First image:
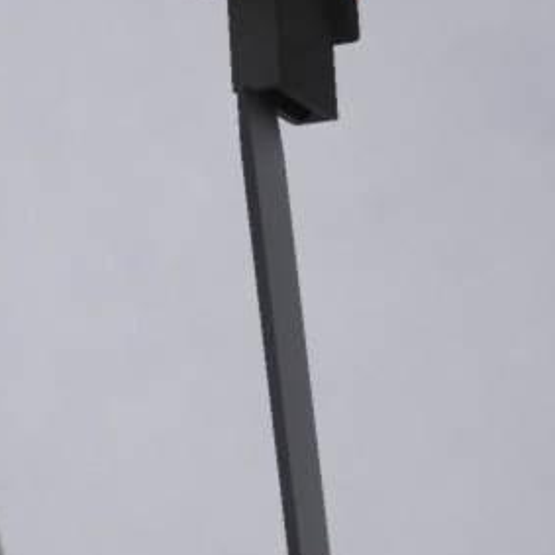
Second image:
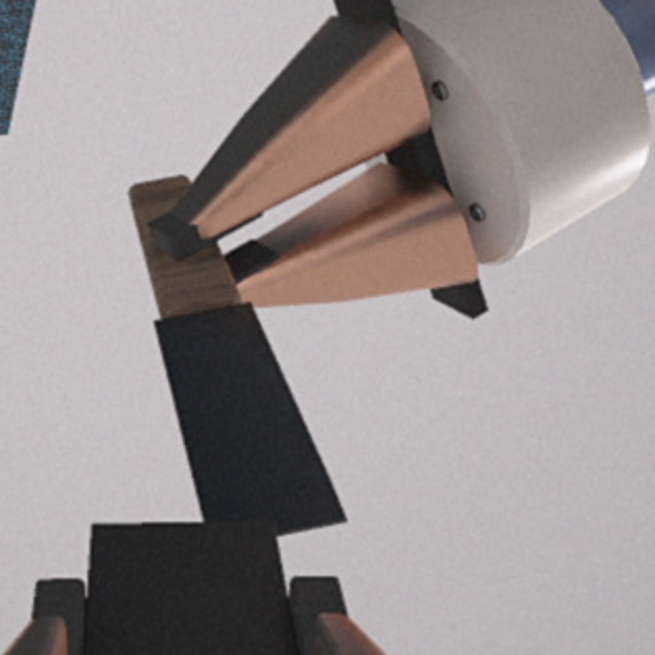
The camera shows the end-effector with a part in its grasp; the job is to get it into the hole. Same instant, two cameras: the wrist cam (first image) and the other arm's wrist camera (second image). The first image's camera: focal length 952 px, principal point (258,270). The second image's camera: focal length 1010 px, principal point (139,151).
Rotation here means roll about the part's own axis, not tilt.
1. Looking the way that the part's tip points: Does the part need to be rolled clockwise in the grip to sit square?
Yes

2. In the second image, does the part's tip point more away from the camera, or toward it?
Toward

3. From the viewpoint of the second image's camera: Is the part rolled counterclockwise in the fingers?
No
